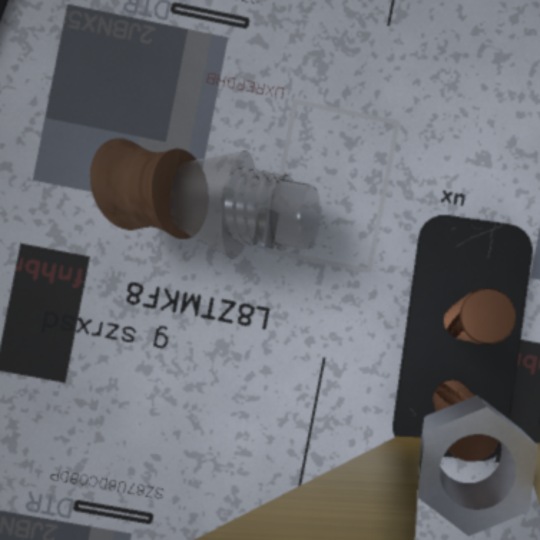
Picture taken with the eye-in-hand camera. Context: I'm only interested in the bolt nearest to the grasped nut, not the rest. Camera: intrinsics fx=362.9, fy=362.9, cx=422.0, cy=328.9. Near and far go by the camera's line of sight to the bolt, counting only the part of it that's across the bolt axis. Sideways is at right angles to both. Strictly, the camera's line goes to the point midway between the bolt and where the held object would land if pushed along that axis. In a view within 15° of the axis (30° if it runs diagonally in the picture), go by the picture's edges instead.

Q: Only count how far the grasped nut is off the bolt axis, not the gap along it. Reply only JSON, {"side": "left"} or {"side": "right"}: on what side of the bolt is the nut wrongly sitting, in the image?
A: {"side": "left"}
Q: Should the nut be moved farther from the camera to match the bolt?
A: No
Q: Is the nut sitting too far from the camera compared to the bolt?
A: Yes
